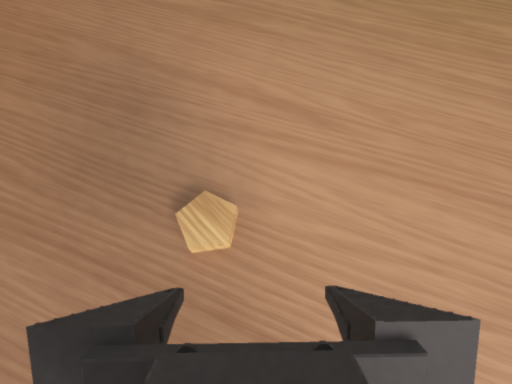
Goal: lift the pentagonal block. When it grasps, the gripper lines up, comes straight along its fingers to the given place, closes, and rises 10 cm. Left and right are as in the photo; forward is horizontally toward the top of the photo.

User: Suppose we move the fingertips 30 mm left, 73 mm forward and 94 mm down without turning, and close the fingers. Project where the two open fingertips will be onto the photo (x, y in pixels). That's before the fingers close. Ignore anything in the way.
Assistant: (184, 219) and (256, 218)

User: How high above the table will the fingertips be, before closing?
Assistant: 13 mm

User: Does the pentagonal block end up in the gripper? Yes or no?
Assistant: No

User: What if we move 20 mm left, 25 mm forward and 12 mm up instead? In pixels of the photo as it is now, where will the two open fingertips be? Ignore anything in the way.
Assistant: (140, 230) and (280, 228)

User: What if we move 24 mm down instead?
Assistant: (194, 300) and (314, 298)

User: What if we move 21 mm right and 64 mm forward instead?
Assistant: (235, 170) and (348, 169)

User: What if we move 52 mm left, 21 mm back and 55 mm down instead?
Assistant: (112, 344) and (219, 343)

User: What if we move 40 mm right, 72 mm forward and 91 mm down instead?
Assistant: (265, 218) and (337, 217)

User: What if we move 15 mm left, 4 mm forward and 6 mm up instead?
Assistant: (146, 283) and (292, 281)

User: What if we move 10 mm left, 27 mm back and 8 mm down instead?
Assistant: (155, 363) and (303, 360)
